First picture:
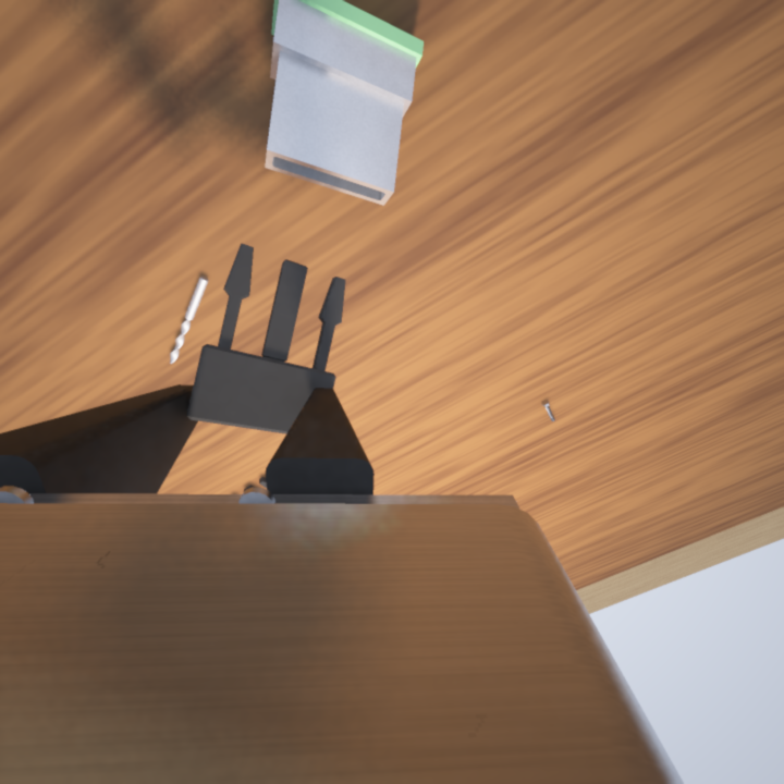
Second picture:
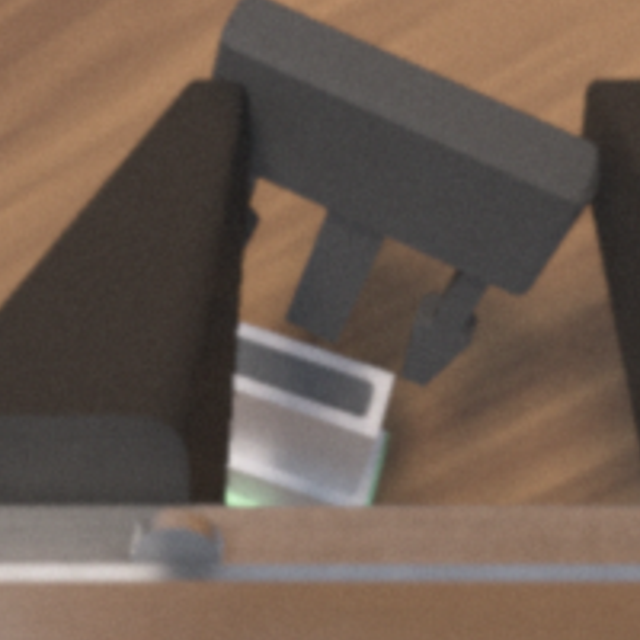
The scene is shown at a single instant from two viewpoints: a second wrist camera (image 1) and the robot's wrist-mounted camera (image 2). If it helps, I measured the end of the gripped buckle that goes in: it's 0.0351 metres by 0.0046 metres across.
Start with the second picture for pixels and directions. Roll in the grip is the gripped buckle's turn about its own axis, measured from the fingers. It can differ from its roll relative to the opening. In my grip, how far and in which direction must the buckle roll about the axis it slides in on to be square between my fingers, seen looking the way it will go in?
22° counterclockwise

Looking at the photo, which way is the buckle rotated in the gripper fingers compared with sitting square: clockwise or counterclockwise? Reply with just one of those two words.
clockwise

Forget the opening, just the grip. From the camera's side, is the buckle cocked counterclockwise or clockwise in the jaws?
clockwise

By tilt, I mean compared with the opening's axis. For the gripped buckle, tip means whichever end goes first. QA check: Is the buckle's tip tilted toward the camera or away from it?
The tip is tilted 5° toward the camera.

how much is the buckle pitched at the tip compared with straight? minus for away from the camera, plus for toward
+5°

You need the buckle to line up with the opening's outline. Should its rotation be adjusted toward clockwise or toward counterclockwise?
It should be adjusted toward counterclockwise.

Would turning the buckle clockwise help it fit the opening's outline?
No.

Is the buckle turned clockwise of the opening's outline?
Yes.

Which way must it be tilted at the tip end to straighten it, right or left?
right

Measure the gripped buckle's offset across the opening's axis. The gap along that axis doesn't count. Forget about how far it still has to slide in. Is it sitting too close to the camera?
Yes

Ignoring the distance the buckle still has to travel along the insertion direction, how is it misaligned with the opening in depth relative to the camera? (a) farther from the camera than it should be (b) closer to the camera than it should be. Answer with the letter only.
b

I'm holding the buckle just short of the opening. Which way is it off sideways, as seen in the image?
Right.

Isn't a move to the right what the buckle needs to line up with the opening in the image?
No
